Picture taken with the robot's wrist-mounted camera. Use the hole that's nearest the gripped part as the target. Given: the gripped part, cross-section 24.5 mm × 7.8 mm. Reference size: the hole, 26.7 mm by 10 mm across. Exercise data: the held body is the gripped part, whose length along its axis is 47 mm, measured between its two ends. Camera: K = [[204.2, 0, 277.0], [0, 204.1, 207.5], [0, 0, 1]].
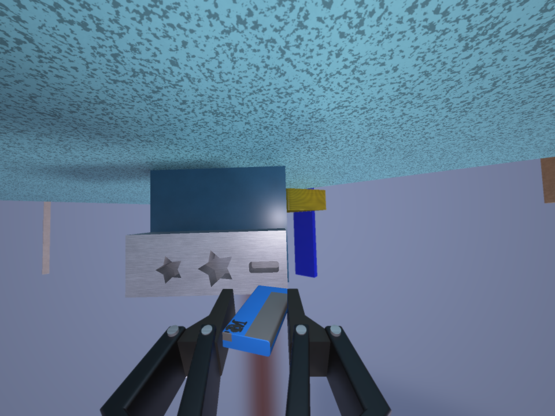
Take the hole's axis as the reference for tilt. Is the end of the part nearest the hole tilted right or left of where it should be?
right

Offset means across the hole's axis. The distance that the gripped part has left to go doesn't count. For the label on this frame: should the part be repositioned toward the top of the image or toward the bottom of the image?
Top

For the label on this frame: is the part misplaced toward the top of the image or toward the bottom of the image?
Bottom

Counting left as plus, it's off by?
-10.7 mm

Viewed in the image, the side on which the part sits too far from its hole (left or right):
Right

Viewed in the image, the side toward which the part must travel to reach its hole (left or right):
Left

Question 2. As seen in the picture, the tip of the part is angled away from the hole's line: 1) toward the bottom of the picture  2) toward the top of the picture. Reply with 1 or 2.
2

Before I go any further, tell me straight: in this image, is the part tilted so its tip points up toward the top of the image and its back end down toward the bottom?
Yes
